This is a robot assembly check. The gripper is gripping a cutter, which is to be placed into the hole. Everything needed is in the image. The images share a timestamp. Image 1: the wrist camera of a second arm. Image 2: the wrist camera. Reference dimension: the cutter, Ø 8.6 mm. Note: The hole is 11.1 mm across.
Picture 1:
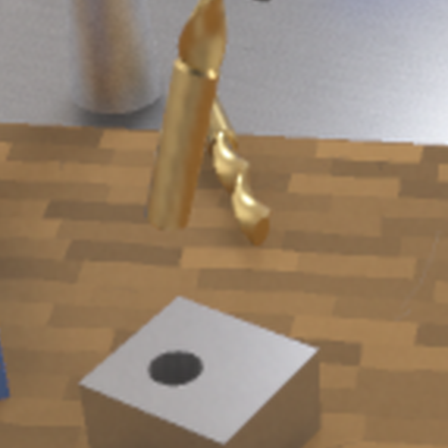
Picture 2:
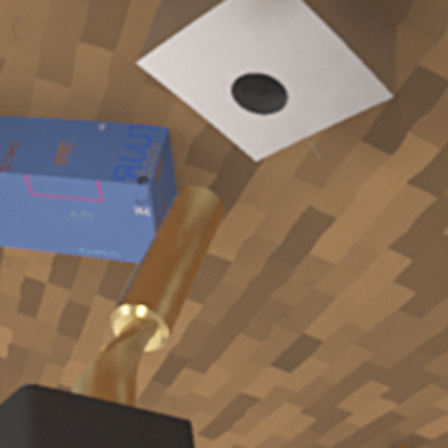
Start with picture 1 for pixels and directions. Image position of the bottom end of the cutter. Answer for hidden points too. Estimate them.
(165, 222)

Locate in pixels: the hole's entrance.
(175, 368)

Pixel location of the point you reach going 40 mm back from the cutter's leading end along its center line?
(206, 24)

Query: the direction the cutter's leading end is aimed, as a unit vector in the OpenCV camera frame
[-0.27, 0.80, 0.53]

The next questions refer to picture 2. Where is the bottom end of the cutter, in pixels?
(200, 204)

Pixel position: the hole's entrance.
(259, 94)

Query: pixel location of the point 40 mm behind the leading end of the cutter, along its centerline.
(119, 369)

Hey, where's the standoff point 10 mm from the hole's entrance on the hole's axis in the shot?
(251, 129)

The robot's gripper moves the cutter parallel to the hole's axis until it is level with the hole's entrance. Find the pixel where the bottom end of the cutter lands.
(232, 84)

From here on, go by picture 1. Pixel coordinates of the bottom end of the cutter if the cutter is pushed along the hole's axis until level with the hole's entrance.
(179, 351)

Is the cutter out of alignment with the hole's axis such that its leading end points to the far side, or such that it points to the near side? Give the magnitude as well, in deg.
near side, 5°

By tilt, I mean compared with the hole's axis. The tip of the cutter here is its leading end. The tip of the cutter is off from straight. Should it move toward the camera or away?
away

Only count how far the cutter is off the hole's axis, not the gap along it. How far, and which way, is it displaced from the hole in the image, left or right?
1.1 mm right

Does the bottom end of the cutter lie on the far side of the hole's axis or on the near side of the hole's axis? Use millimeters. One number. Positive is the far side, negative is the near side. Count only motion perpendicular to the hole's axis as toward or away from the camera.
5.3

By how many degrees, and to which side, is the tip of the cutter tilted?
16° to the left

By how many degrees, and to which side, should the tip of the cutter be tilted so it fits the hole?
16° to the right
